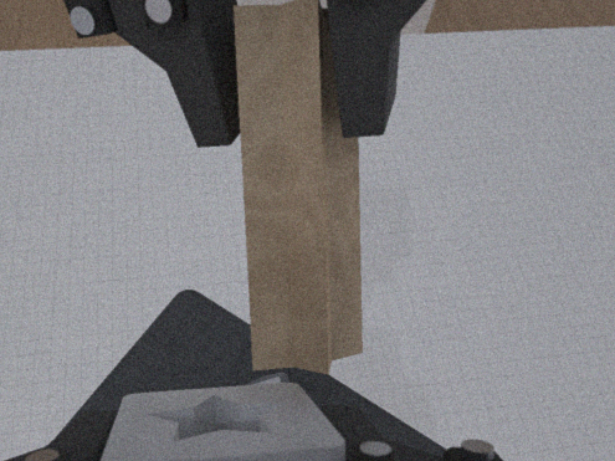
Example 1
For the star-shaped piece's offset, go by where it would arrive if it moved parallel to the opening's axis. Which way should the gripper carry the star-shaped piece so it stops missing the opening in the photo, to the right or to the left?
It should carry it to the left.

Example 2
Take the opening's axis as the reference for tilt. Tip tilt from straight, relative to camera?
5° away from the camera.

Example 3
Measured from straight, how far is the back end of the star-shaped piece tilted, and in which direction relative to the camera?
5°, toward the camera

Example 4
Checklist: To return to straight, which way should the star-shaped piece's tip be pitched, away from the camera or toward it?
The tip should be pitched 5° toward the camera.

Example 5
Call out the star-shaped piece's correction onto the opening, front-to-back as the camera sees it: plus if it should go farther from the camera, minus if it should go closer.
-15 mm

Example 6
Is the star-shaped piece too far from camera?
Yes
